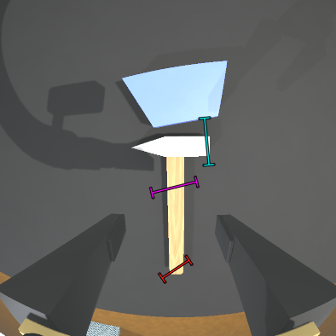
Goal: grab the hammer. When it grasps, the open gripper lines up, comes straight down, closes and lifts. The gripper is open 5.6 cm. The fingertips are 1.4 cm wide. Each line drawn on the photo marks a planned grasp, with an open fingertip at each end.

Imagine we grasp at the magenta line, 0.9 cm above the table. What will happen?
It's held firmly, and lifts cleanly.
